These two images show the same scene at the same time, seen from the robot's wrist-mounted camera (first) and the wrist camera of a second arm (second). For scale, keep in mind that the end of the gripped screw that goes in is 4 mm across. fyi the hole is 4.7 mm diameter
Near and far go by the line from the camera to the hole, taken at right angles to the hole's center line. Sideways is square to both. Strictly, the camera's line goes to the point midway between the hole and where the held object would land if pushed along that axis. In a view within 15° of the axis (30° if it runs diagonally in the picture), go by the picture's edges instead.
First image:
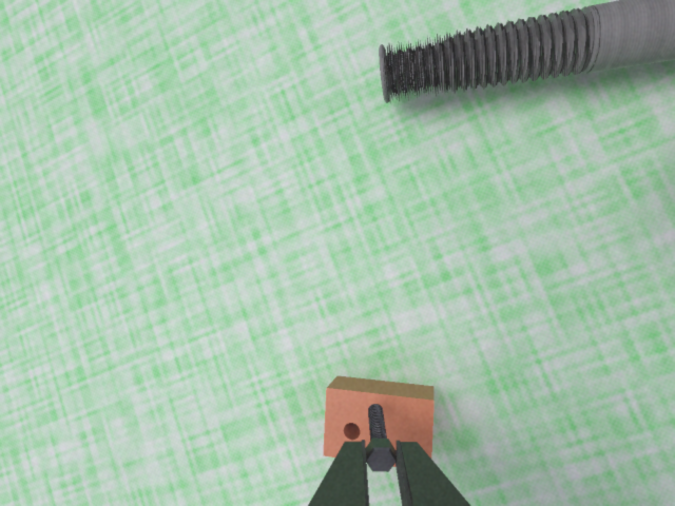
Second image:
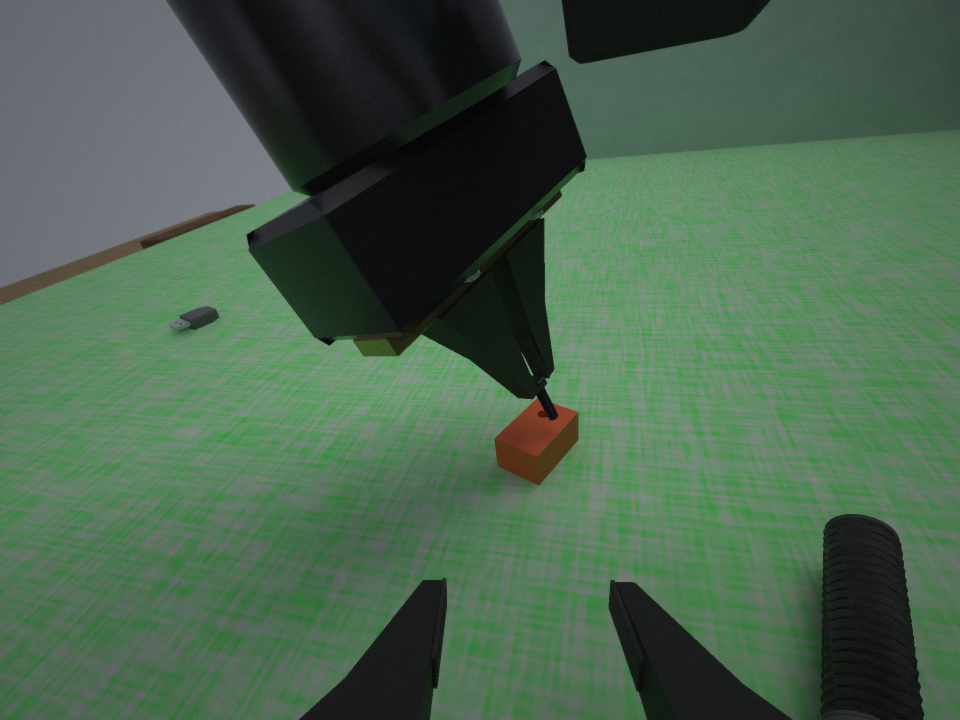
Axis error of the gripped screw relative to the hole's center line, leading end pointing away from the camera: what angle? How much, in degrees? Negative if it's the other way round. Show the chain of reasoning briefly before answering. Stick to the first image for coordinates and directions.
Leading end at (375, 409)
10 mm back along its center line: (378, 435)
If it were straight, that would be at (369, 423)
The difference has a component of 7.5 px further from the camera
At about 4.16 px/mm, that's 7.5 / 4.16 = 1.8 mm
Its rear end leans asin(1.8 / 10) = 10° that way, so its leading end points nearer to the camera
Answer: -10
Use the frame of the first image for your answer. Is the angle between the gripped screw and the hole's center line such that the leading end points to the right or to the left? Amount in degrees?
left, 17°
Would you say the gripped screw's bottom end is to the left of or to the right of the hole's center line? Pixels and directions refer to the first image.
right
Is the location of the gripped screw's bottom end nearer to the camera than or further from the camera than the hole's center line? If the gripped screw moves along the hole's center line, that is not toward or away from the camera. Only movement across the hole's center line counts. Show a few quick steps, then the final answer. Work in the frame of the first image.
The first image: leading end at (375, 409), hole at (351, 431)
The second image: leading end at (553, 416), hole at (543, 413)
Let g be the gap along the axis, d the offset away from the first image's camera, and s the offset to the right in the first image
s ≈ 3.3 mm
In the first image it looks -7.5 mm out along the axis: 0.4 g + 0.92 d - 0.03 s = -7.5
In the second image it looks -1.2 mm out along the axis: 0.79 g + 0.5 d - 0.35 s = -1.2
Solving: g = 6.9 mm, d = -11.1 mm
Answer: nearer
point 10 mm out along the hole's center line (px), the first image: (344, 446)
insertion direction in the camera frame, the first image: [0.22, 0.04, 0.97]
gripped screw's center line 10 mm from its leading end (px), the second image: (543, 396)
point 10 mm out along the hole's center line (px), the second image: (542, 393)
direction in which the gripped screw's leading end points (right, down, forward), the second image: [0.44, 0.77, 0.46]
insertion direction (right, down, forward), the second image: [0.11, 0.85, 0.52]
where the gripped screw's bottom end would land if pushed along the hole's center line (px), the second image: (554, 431)
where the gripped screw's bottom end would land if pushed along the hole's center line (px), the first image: (378, 401)
